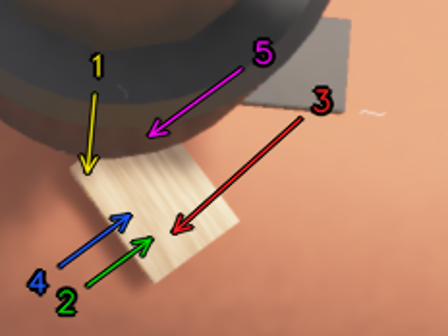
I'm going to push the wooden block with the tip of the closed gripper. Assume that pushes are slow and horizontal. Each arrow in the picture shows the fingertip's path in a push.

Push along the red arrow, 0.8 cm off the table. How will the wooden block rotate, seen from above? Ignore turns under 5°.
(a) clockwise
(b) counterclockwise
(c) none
a
